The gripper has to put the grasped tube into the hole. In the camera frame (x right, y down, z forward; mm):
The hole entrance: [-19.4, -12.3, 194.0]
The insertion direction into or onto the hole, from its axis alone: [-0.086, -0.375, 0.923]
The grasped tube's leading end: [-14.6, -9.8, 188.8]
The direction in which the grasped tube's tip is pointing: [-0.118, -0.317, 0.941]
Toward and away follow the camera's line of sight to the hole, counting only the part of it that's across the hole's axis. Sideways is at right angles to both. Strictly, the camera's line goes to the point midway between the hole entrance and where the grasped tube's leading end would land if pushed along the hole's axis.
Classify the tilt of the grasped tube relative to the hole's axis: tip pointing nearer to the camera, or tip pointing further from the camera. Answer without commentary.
Further
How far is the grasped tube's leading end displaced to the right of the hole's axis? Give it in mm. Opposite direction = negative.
4
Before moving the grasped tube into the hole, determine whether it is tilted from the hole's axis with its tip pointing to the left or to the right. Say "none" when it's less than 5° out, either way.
none
